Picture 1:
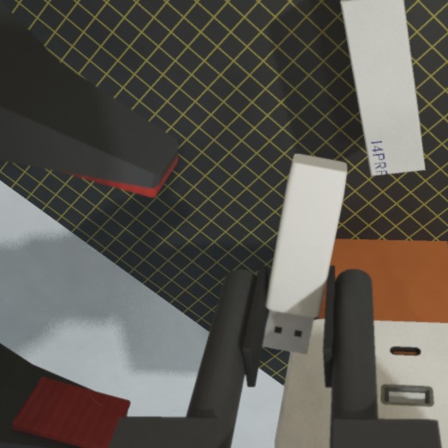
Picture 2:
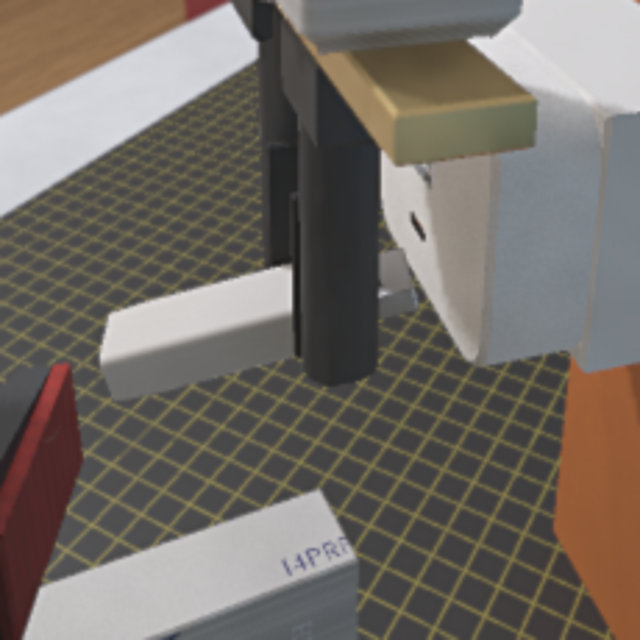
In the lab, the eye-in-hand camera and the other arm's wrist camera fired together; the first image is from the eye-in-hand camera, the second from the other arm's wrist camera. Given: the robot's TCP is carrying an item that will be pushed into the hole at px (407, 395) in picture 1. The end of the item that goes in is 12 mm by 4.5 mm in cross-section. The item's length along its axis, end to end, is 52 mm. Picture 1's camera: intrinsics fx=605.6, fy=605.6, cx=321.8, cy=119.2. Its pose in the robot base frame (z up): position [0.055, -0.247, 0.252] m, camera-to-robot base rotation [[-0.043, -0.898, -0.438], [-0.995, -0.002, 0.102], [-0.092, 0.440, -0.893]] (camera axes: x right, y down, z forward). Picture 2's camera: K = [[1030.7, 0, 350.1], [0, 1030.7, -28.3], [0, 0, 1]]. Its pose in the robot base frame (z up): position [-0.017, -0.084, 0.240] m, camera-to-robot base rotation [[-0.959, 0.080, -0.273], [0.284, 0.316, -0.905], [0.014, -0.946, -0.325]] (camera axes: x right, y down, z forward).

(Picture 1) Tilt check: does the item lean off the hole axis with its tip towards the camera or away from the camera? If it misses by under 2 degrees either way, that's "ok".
Towards
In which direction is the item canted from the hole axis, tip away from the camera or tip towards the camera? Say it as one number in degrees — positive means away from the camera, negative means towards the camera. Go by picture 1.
-14.4
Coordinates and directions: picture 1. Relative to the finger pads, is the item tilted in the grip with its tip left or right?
Left
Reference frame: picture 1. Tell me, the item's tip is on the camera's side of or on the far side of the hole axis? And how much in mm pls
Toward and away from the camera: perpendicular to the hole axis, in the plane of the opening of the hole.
Far side, 5.3 mm
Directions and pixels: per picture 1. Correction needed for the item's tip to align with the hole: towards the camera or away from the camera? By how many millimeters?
Towards, 5.3 mm
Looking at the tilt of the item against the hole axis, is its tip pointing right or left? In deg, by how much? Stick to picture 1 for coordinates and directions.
Left, 12.7 degrees
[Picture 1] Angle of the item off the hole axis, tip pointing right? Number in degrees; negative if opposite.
-12.7
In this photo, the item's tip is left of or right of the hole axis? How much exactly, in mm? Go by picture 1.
Left, 32.0 mm
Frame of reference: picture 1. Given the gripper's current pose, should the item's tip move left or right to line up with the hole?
Right
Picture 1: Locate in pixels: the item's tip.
(285, 346)
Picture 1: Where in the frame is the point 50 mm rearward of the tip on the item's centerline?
(319, 168)
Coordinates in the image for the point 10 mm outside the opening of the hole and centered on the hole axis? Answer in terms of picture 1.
(407, 368)
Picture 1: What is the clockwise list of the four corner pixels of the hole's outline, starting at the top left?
(384, 386), (429, 389), (430, 404), (384, 401)
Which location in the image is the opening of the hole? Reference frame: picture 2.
(420, 160)
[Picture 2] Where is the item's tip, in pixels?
(411, 277)
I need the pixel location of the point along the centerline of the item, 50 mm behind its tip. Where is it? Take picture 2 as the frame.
(122, 354)
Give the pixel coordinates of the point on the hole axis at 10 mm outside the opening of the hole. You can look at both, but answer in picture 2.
(372, 167)
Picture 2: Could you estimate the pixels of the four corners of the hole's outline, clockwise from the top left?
(410, 135), (431, 165), (430, 186), (409, 156)
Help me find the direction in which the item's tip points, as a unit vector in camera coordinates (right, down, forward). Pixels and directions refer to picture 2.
[0.97, -0.26, -0.01]
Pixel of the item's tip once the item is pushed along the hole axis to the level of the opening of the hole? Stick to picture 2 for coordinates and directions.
(484, 265)
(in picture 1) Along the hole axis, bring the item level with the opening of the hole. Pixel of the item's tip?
(288, 381)
